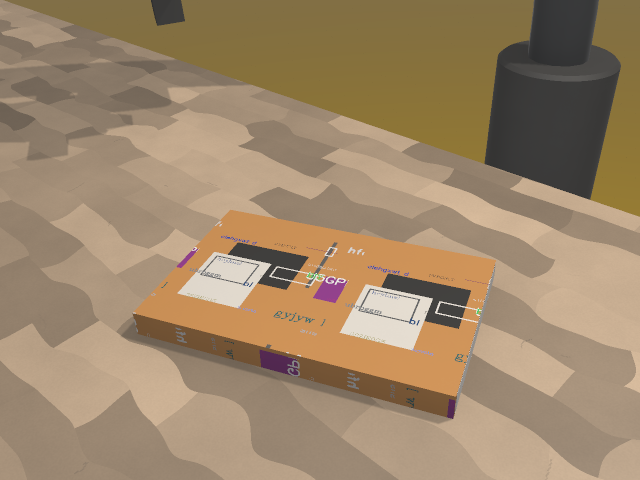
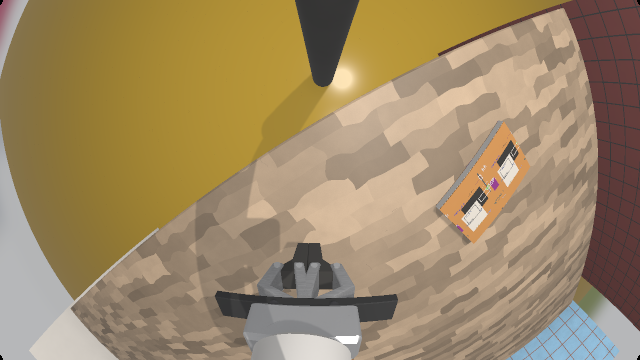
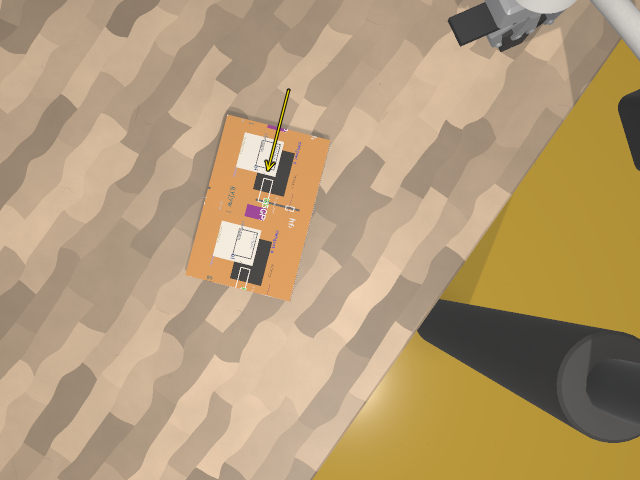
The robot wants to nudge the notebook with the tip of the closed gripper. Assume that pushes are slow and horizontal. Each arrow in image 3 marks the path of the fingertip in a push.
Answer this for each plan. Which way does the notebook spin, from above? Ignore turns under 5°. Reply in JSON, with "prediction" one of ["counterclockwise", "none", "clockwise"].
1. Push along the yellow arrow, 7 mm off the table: {"prediction": "none"}
